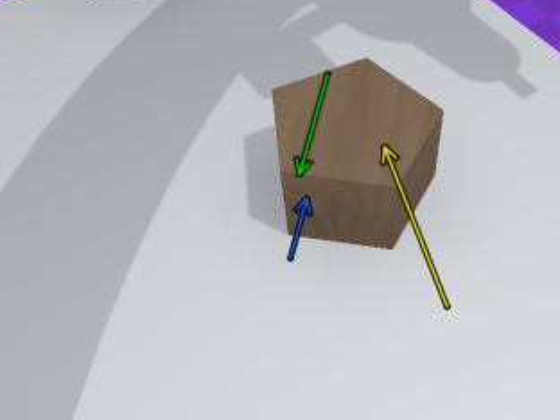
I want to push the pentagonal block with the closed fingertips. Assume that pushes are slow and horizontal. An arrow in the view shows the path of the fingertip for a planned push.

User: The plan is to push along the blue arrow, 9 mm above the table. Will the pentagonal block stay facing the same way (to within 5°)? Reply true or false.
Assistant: false
